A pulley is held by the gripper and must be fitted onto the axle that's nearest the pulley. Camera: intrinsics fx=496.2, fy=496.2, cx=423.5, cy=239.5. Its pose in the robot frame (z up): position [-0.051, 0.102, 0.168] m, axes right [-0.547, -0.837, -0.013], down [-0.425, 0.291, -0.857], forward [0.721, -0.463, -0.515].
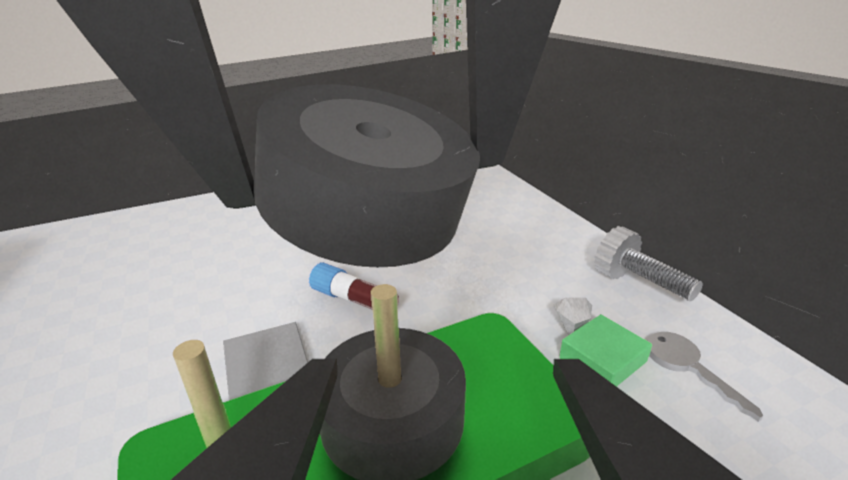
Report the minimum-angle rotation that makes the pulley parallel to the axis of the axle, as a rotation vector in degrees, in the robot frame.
[-9, 12, 0]

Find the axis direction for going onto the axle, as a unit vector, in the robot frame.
[0.00, 0.00, -1.00]

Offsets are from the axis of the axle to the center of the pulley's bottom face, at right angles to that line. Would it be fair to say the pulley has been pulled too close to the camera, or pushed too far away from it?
pulled

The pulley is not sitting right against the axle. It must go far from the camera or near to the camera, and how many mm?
Far from the camera, by 5.5 mm.

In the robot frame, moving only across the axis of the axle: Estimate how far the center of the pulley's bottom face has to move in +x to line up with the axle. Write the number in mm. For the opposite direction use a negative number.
2.9

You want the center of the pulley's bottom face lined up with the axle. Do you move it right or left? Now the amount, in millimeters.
4.8 mm right

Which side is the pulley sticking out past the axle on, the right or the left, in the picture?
left

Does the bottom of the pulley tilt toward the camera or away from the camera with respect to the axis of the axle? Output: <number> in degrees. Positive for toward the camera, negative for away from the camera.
-7.5

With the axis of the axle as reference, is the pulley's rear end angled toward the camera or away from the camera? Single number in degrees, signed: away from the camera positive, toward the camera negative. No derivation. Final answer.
-7.5

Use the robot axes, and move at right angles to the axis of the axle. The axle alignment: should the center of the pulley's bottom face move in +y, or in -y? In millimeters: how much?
6.7 mm -y

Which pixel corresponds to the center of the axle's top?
(383, 291)

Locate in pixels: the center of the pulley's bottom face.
(359, 202)

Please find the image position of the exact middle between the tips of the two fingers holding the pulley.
(368, 182)

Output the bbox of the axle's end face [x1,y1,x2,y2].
[371, 284, 396, 299]

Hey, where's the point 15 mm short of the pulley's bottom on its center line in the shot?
(369, 152)

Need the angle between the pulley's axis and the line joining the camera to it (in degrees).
56.8

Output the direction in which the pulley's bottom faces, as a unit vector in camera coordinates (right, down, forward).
[-0.23, 0.78, 0.58]

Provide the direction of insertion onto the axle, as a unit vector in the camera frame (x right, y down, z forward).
[0.01, 0.86, 0.52]

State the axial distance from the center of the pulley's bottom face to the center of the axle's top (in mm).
33.6

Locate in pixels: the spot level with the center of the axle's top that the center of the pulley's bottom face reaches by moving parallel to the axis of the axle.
(368, 304)
